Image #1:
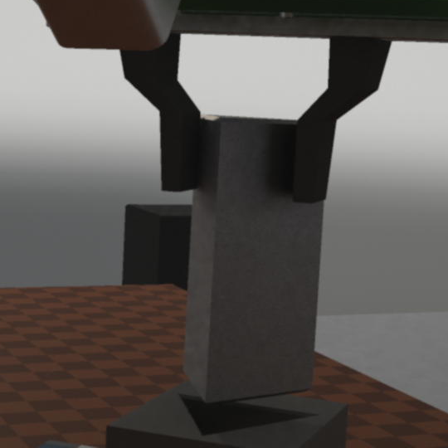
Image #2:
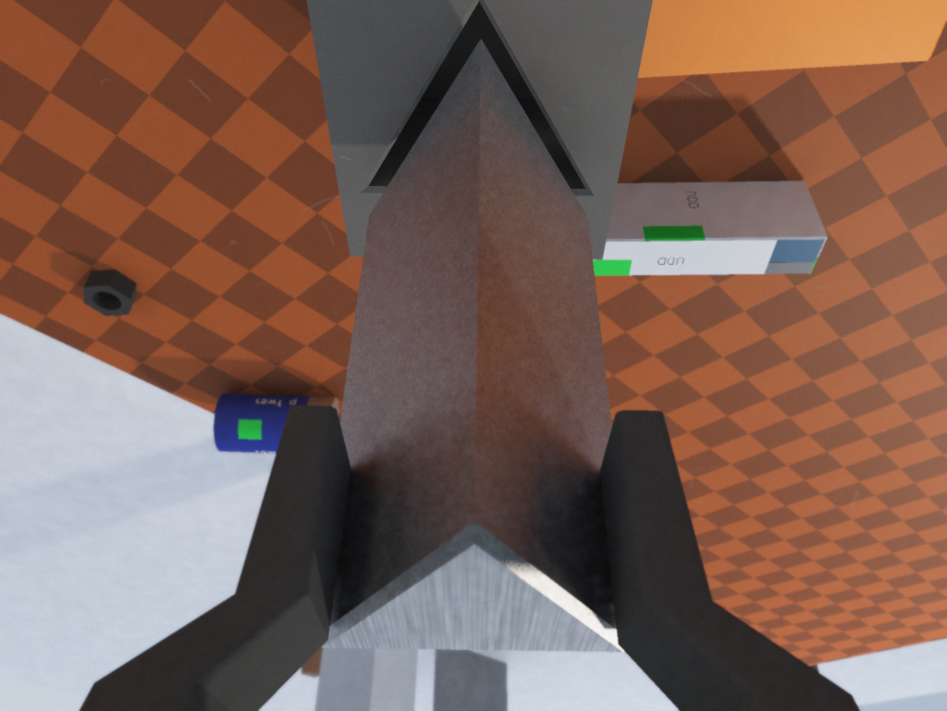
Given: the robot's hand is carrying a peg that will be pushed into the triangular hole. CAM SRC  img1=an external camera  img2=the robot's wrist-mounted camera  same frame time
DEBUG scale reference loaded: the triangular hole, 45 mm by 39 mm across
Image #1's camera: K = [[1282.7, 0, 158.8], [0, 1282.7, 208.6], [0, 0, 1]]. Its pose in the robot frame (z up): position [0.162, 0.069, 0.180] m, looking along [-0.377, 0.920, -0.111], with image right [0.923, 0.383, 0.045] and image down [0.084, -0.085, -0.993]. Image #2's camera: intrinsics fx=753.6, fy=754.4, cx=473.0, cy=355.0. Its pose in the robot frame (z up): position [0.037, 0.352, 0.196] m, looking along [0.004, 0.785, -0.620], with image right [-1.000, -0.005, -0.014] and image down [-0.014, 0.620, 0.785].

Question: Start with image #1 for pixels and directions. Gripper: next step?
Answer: It's lined up and straight, so slide it straight in.
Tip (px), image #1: (233, 390)
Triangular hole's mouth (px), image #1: (233, 413)
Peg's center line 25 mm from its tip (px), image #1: (237, 311)
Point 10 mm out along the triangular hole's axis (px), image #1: (234, 382)
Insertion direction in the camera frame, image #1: [-0.05, 0.99, 0.11]
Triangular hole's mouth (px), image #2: (477, 137)
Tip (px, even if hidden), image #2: (479, 161)
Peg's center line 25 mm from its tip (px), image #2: (477, 258)
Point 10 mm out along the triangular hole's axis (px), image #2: (477, 170)
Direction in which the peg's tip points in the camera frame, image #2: [0.01, -0.80, 0.60]
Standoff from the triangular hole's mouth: 7.5 mm
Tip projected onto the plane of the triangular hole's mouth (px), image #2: (479, 137)
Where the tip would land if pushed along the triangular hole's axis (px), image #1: (231, 413)

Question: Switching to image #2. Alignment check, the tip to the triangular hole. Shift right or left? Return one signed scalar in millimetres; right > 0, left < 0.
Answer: -0.4

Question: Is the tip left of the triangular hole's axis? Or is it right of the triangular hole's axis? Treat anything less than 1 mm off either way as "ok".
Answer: ok
